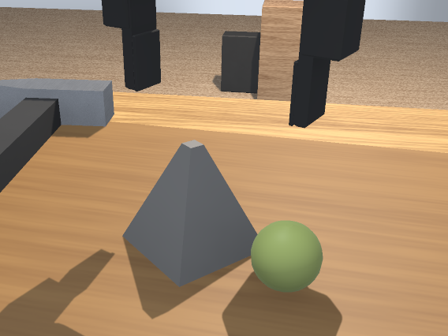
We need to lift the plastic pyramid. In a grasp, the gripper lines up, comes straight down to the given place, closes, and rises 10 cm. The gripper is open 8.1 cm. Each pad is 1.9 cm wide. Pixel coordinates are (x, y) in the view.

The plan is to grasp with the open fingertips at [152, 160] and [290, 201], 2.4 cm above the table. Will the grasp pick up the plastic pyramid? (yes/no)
no
